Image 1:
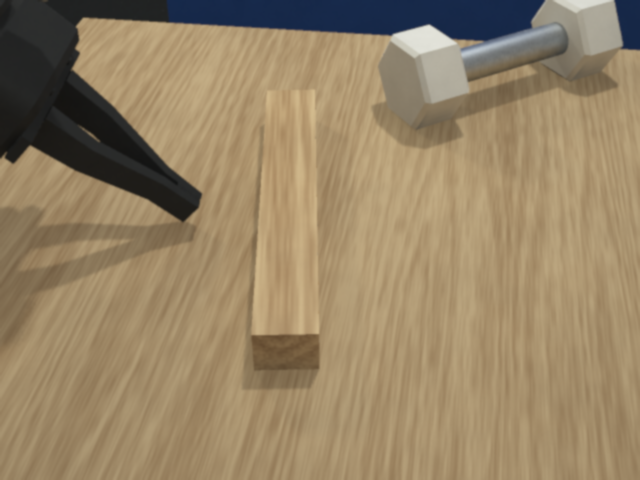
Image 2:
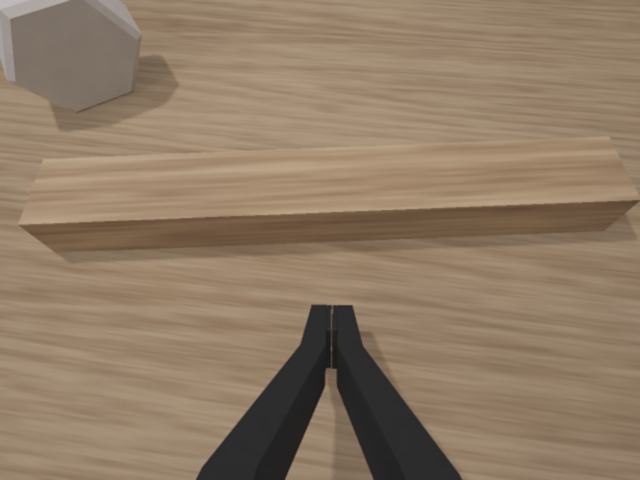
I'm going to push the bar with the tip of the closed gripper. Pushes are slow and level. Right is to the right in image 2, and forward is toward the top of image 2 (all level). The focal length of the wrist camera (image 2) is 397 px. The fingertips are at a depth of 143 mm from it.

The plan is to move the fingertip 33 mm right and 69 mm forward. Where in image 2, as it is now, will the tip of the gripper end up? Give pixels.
(404, 170)

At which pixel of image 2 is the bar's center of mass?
(327, 195)

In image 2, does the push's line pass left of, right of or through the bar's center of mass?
Right of it

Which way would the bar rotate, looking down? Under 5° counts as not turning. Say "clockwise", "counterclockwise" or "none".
counterclockwise
